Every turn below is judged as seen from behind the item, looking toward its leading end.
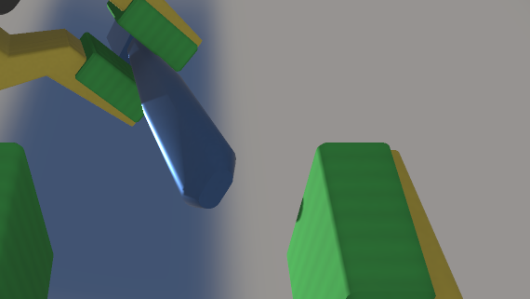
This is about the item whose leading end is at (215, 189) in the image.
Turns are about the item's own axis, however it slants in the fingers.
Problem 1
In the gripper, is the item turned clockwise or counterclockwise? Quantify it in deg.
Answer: Clockwise, 11°
